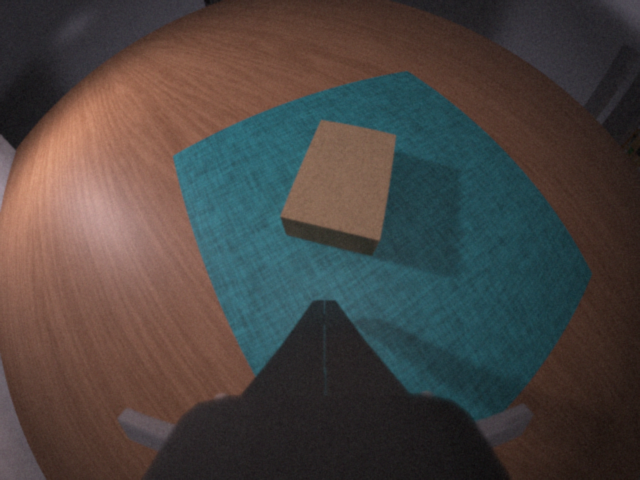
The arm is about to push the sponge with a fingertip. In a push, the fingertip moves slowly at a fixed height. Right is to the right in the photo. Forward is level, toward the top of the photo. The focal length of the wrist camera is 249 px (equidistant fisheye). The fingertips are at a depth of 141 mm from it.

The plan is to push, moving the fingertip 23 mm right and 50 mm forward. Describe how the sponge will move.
It slides, and turns counterclockwise by about 10° (seen from above).
